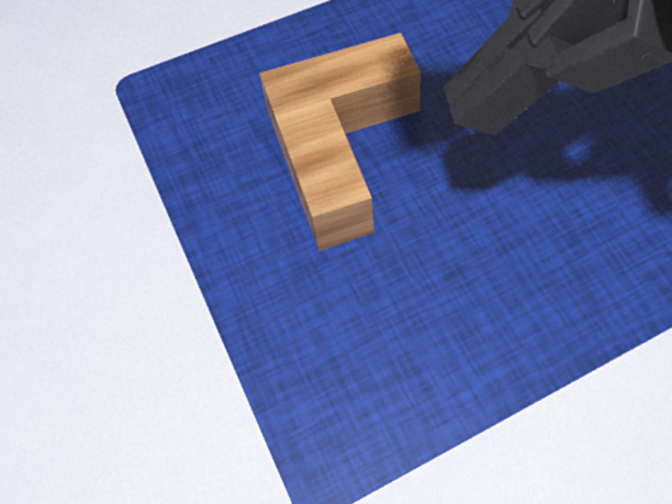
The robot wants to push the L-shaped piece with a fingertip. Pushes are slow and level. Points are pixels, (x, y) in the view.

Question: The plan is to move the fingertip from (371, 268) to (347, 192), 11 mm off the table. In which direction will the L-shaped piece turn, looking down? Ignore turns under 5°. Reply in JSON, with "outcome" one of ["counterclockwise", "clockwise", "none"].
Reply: {"outcome": "none"}
